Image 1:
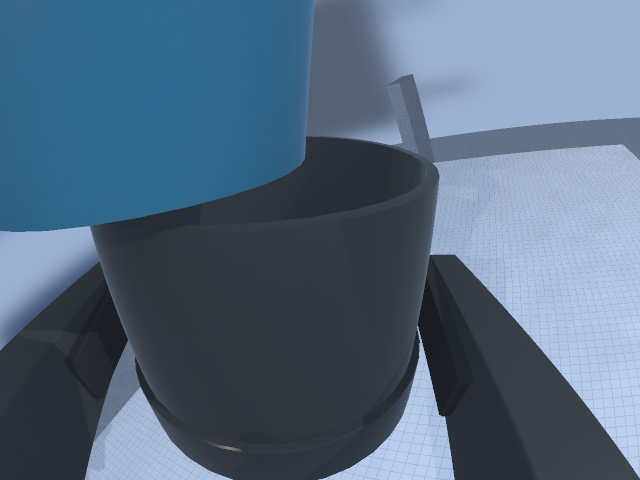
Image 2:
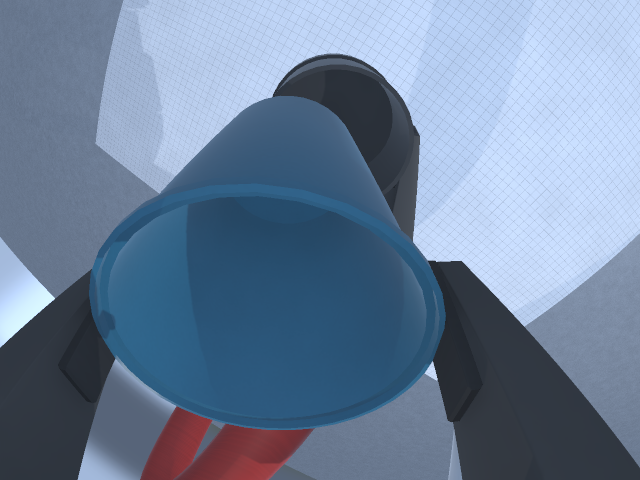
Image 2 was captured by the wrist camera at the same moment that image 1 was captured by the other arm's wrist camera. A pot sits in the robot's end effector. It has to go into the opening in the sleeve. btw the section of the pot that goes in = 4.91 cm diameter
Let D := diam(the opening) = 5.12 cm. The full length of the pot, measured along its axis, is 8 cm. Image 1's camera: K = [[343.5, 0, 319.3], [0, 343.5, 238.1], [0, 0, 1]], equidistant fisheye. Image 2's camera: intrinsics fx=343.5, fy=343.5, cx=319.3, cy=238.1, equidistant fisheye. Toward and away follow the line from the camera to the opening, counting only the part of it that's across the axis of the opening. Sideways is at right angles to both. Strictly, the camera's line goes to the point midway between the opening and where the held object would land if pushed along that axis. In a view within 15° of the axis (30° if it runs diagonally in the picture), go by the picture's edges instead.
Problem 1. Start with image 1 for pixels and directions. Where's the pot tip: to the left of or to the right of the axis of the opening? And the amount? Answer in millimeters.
left, 18.9 mm
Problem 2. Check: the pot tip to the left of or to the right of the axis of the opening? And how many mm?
left, 18.9 mm
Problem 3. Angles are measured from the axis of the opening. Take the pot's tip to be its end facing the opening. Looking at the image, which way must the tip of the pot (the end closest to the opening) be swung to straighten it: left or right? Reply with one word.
right
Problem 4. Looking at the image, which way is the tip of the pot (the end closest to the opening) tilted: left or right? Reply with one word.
left
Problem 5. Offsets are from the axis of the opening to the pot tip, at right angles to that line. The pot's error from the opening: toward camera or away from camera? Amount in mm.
Toward camera, 2.2 mm.
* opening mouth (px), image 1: x=260, y=160
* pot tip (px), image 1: x=135, y=161
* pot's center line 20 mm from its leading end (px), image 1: x=128, y=23
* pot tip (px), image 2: x=286, y=164
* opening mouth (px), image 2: x=337, y=142
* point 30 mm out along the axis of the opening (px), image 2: x=341, y=175
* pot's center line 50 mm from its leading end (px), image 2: x=274, y=246
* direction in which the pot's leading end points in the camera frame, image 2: [-0.03, -0.55, 0.83]
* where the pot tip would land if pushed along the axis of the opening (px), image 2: x=287, y=161
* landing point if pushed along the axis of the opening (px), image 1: x=138, y=181
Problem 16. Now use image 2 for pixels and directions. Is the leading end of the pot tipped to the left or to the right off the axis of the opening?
left
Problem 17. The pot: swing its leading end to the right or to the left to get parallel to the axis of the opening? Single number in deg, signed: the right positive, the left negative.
2
